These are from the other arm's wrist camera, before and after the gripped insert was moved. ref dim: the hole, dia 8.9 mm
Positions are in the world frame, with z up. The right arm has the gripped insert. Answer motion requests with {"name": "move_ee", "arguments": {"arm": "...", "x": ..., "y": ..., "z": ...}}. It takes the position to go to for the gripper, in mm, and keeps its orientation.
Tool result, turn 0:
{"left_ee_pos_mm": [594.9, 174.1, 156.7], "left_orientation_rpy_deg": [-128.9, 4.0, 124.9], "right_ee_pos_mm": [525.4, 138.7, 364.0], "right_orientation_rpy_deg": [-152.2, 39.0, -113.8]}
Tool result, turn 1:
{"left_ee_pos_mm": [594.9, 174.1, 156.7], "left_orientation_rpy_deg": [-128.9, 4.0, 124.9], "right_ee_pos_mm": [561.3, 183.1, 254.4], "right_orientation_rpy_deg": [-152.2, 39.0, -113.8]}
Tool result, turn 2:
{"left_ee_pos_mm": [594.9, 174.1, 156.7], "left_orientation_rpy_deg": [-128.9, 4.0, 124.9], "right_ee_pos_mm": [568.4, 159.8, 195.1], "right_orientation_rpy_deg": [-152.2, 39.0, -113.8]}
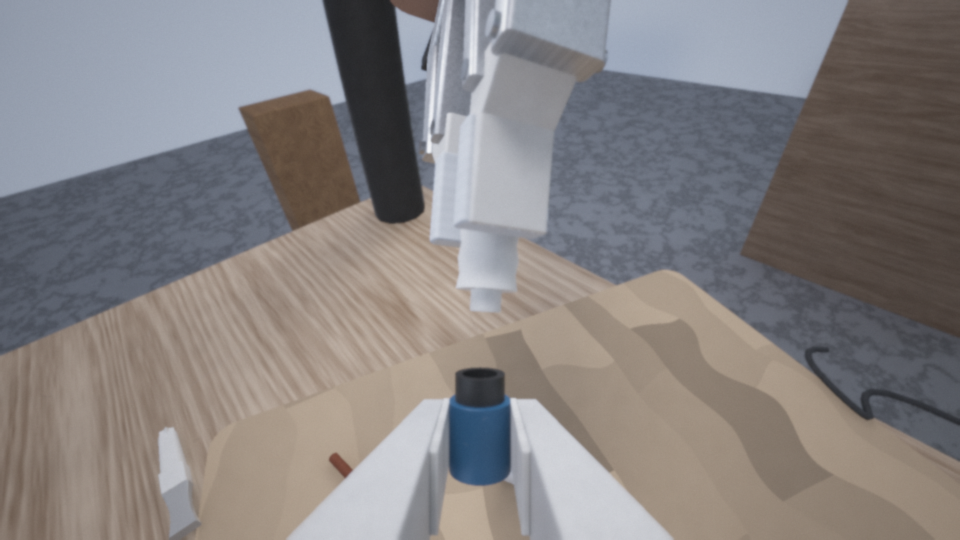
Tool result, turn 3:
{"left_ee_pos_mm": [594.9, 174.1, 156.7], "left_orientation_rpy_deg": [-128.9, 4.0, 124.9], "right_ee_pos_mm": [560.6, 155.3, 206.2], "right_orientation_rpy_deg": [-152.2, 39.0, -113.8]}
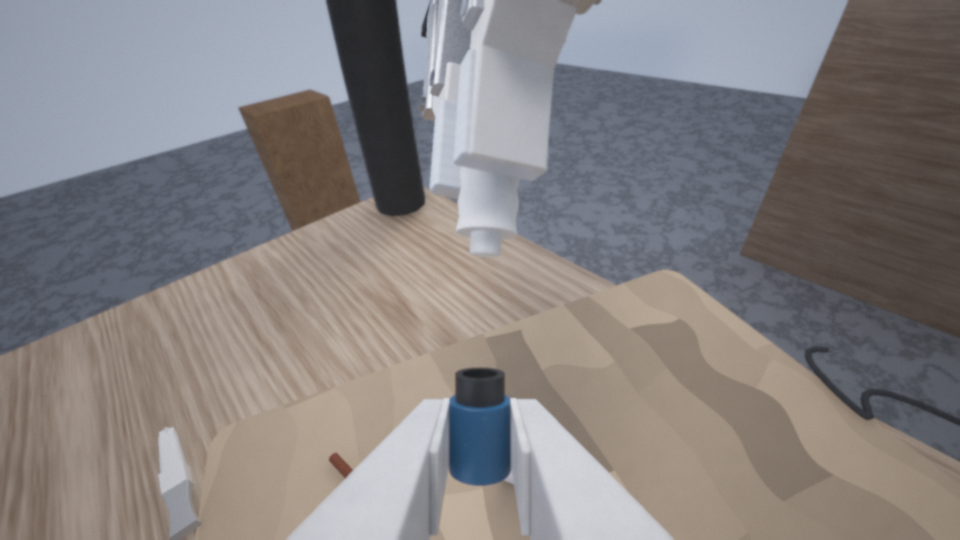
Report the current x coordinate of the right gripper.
560.6 mm

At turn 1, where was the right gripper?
[561.3, 183.1, 254.4]

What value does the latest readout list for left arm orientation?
[-128.9, 4.0, 124.9]

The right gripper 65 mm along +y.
{"name": "move_ee", "arguments": {"arm": "right", "x": 560.6, "y": 220.3, "z": 206.2}}
